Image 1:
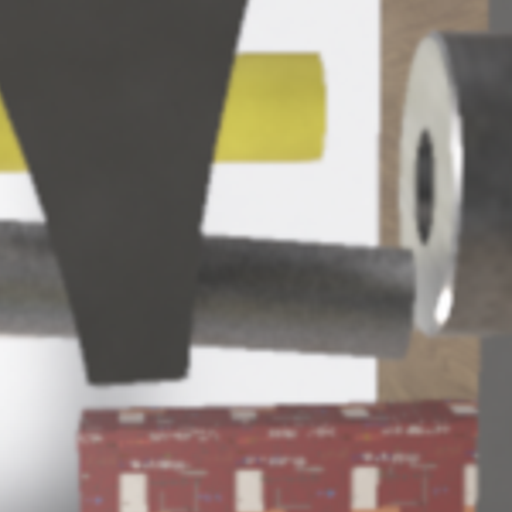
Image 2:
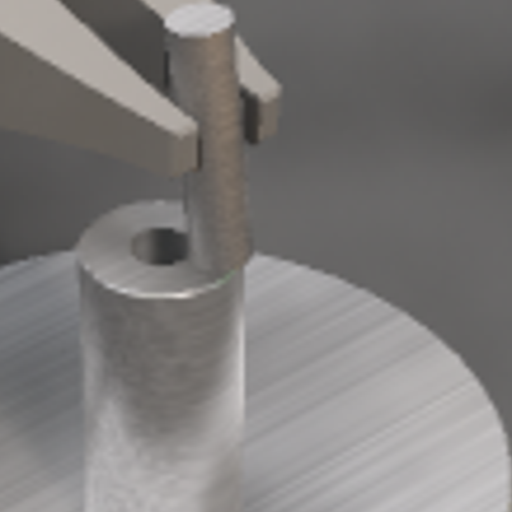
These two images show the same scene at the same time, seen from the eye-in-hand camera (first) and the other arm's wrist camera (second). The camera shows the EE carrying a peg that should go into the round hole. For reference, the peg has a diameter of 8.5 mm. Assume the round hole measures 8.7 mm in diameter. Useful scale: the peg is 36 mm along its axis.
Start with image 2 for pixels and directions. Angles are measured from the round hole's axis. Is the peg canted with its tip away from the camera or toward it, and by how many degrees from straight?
Tip toward the camera, 1.8°
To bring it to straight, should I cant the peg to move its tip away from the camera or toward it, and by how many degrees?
Tip away from the camera, 1.8°
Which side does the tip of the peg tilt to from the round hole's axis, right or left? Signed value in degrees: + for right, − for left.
+4.4
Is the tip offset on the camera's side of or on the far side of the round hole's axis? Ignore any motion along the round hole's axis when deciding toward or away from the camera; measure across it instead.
camera's side
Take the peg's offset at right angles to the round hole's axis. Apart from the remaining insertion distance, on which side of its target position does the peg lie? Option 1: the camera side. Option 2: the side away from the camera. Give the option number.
1
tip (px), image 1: [405, 304]
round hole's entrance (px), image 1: [424, 187]
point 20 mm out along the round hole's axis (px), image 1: [157, 189]
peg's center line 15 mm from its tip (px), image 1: [208, 291]
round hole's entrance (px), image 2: [160, 246]
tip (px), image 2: [221, 253]
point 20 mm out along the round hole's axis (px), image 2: [158, 123]
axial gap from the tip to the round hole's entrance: 1.5 mm
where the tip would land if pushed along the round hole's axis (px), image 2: [220, 262]
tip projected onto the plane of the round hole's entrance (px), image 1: [424, 304]
